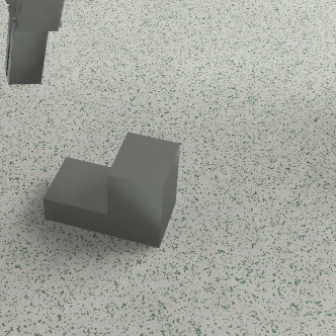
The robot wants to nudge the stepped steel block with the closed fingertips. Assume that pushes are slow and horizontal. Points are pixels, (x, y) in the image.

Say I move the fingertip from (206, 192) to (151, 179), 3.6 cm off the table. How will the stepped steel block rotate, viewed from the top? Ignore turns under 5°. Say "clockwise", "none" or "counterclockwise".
none
